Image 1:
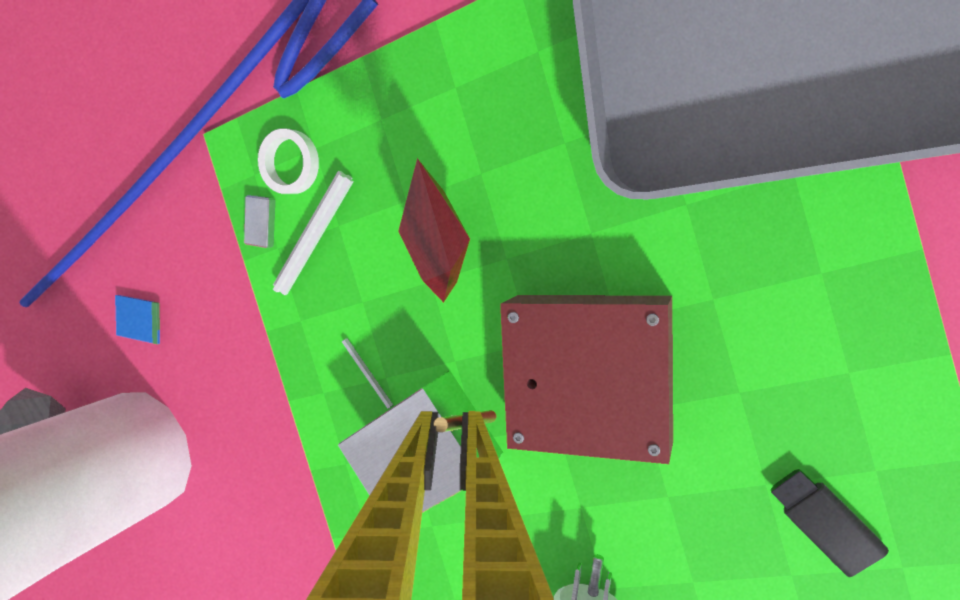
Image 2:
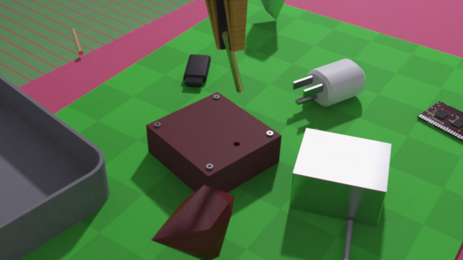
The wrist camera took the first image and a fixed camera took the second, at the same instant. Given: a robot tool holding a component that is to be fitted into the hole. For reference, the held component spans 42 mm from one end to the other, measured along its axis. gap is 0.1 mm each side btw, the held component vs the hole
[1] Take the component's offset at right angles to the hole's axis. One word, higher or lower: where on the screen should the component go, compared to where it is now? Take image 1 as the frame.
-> lower
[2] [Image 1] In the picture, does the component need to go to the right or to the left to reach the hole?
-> It needs to go to the right.
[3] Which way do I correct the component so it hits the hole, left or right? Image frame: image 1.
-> right
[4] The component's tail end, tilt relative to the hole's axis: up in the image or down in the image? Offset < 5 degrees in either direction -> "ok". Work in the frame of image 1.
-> Up
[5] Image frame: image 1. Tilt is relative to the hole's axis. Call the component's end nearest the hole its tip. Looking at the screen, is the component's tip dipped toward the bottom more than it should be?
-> Yes
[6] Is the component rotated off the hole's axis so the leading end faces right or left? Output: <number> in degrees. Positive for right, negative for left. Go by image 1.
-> 0
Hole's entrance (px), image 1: [531, 384]
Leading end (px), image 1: [490, 416]
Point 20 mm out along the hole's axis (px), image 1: [517, 399]
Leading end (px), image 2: [240, 90]
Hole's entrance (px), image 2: [236, 144]
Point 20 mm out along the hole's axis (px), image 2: [237, 118]
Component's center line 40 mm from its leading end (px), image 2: [226, 37]
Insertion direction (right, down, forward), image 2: [-0.02, 0.79, 0.62]
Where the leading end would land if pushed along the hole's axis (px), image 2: [237, 146]
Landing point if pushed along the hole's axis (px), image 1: [526, 381]
